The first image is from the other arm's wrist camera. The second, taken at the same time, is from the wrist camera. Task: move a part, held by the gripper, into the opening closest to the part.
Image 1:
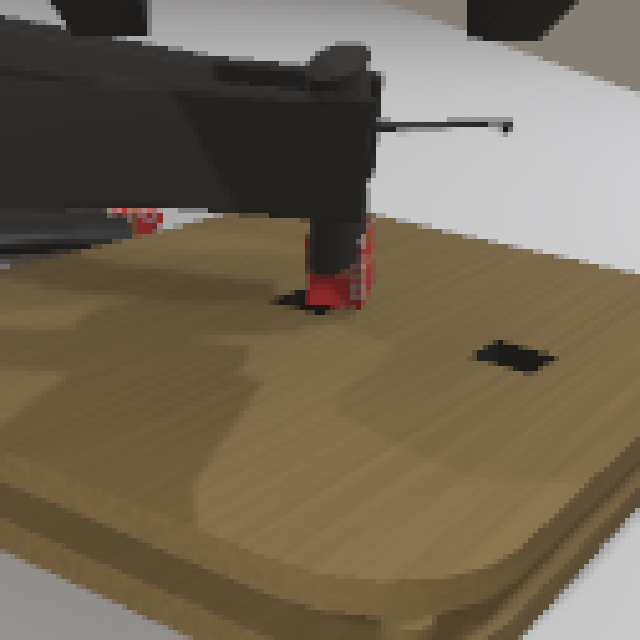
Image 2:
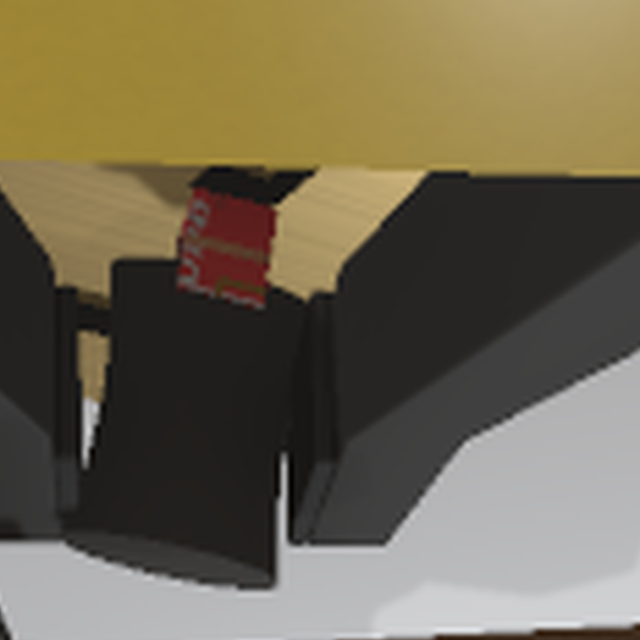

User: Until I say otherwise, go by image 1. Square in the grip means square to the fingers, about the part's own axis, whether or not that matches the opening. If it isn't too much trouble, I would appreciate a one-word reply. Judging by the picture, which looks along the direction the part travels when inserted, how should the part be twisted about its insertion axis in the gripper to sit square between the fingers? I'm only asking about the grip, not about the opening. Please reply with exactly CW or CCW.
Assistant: CCW
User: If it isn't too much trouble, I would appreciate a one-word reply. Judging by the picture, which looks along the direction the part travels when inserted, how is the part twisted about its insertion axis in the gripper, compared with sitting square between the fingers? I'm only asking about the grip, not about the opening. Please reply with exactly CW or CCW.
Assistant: CW
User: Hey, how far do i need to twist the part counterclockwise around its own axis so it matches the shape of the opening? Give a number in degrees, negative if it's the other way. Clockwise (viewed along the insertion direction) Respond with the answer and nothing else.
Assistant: -19.0
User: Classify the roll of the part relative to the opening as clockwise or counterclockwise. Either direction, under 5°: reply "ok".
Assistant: counterclockwise
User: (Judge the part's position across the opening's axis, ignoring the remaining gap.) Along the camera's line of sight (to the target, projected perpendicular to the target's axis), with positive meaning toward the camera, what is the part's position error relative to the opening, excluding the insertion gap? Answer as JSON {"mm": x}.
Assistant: {"mm": 2}
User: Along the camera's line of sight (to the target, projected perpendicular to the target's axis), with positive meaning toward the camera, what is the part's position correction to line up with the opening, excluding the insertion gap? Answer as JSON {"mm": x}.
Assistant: {"mm": -2}
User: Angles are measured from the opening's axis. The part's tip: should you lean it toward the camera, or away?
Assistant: toward
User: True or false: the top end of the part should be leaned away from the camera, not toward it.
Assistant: True
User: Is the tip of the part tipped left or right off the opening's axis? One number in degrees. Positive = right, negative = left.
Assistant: 5.4
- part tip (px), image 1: (340, 294)
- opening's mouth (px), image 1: (311, 301)
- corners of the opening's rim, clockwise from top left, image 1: (268, 300), (302, 288), (354, 301), (320, 315)
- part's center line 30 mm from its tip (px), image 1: (338, 102)
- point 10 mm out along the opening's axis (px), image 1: (317, 237)
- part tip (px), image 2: (227, 221)
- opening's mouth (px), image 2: (254, 177)
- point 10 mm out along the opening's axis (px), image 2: (255, 275)
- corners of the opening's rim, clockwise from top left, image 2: (186, 186), (237, 140), (322, 168), (268, 212)
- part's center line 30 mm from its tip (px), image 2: (180, 500)
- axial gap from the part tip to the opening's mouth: 2 mm
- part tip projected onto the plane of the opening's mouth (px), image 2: (227, 200)
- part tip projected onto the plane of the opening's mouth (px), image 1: (339, 308)
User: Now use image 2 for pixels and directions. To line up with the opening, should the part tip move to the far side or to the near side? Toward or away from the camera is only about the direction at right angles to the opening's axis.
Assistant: near side
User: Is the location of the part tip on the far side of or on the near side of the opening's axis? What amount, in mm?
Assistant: far side, 4 mm
